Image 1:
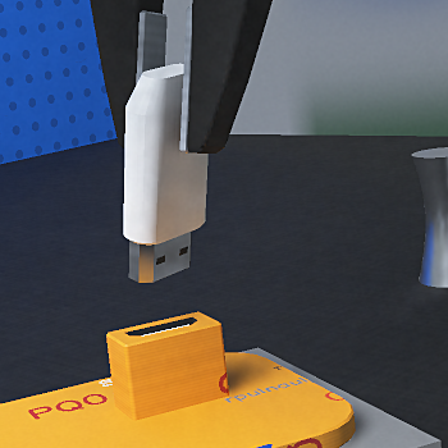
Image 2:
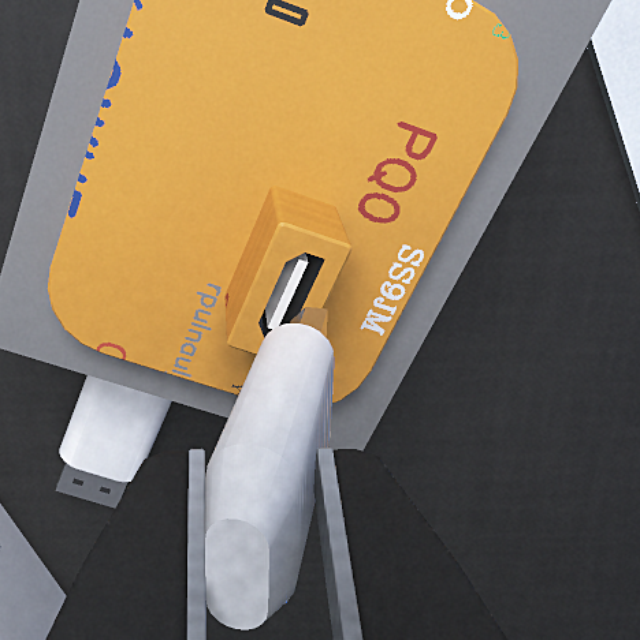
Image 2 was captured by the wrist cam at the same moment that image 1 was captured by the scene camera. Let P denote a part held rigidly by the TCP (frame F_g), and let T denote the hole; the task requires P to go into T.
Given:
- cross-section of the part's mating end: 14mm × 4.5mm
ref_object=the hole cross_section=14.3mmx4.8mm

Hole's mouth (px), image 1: (163, 327)
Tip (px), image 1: (163, 271)
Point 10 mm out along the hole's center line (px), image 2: (295, 334)
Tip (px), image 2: (307, 356)
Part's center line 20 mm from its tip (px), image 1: (166, 175)
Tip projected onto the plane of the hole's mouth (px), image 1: (169, 321)
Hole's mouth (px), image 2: (288, 298)
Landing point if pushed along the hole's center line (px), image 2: (299, 318)

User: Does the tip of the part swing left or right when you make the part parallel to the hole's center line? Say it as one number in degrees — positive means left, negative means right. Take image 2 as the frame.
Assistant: 14

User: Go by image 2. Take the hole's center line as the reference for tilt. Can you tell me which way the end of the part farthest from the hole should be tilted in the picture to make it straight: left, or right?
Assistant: Right

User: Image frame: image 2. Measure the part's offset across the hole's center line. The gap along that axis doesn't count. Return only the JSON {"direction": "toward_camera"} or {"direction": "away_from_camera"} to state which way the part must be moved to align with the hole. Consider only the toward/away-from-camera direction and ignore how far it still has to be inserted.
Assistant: {"direction": "toward_camera"}

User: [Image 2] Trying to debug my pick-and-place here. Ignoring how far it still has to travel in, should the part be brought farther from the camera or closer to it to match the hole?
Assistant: Closer
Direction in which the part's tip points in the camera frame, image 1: [-0.03, 0.93, 0.35]
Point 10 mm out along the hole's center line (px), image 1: (157, 276)

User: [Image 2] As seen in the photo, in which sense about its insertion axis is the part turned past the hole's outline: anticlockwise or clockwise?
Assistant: anticlockwise

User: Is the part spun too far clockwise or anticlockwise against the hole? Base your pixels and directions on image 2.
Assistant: anticlockwise

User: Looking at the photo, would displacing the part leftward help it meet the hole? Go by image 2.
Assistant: Yes

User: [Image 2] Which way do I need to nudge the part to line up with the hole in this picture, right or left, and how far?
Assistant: Left, 1 mm

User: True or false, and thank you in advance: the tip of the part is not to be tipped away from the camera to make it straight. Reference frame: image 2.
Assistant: True
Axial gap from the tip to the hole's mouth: 10 mm
